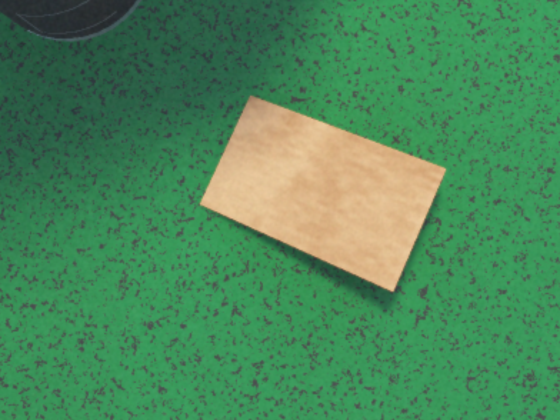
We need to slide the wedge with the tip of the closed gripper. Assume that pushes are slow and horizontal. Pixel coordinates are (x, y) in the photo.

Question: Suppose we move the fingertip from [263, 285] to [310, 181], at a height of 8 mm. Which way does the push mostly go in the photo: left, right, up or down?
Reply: up

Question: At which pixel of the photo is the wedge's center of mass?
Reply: [345, 201]

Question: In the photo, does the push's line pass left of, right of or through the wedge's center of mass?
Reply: Left of it

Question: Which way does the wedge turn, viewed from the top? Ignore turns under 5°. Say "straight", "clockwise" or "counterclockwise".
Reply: clockwise
